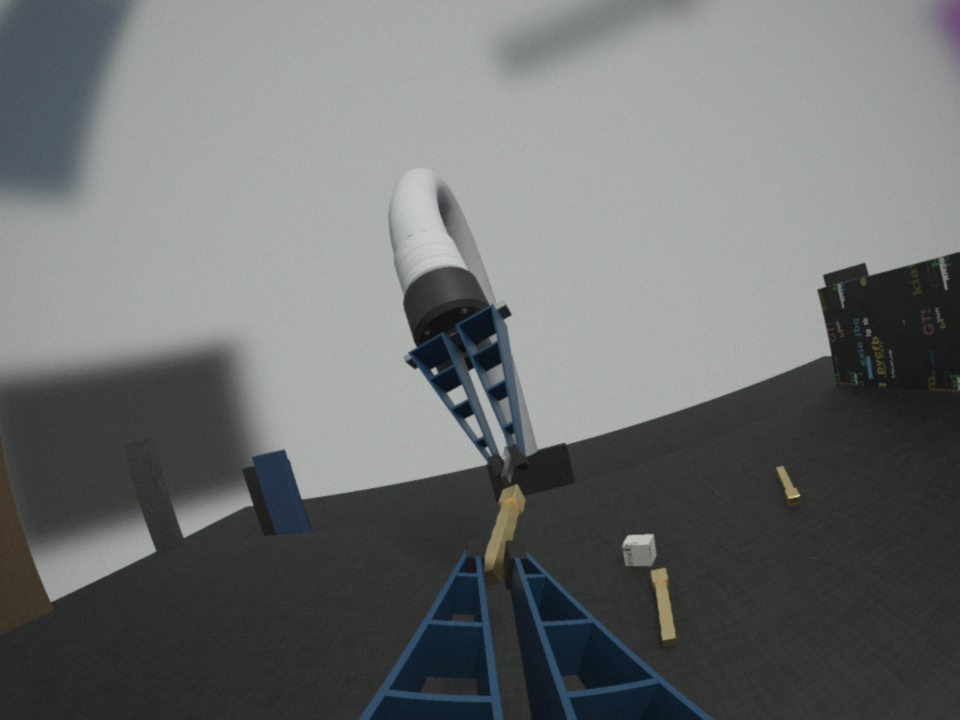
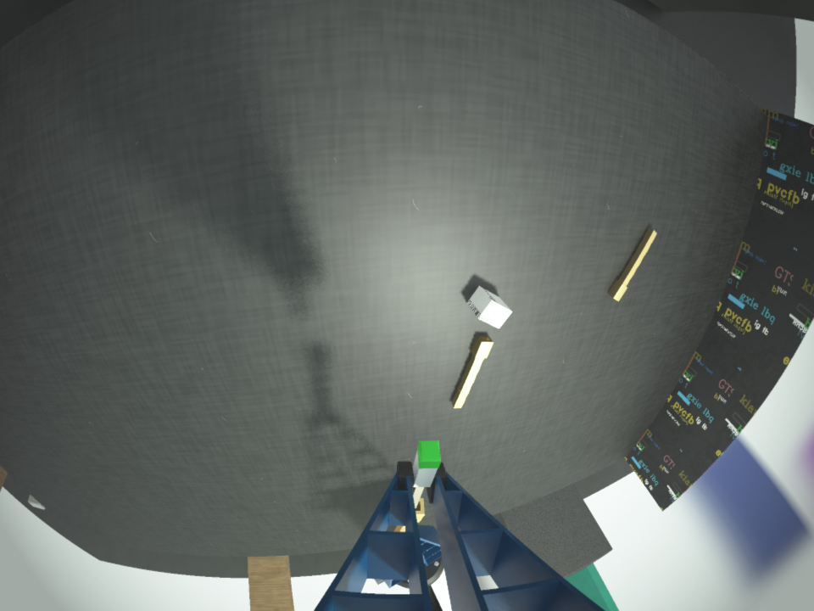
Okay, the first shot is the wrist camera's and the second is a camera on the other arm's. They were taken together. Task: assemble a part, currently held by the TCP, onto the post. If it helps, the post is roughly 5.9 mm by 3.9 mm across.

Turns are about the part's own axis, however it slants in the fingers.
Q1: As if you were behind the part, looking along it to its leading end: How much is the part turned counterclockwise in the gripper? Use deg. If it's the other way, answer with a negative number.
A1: 32.3

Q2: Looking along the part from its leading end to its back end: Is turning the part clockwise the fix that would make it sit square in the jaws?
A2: No

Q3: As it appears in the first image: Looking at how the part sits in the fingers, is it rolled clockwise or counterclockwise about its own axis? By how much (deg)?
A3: Counterclockwise, 32.3°
